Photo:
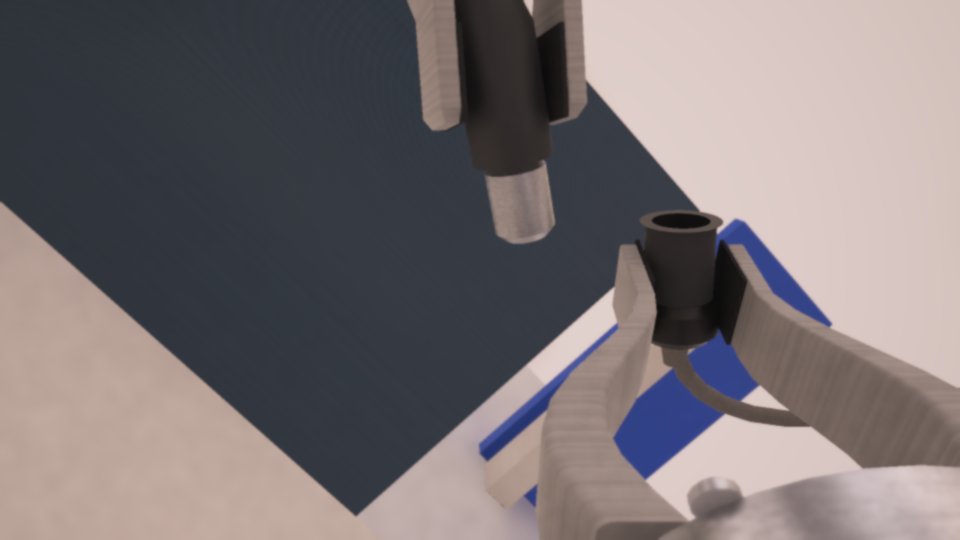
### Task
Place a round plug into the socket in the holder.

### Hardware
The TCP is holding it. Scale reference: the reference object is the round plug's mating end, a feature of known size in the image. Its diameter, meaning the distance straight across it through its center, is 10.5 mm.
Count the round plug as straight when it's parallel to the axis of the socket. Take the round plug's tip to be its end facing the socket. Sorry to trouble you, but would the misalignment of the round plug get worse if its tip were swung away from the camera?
Yes
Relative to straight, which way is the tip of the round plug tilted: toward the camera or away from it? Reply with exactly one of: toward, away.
away
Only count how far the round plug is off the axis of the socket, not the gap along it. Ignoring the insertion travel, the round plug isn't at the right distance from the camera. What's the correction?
Move it farther from the camera.
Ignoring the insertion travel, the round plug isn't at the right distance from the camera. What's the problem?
It's too close to the camera.
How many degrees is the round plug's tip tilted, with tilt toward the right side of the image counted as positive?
7.1°
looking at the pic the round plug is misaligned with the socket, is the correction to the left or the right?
to the right
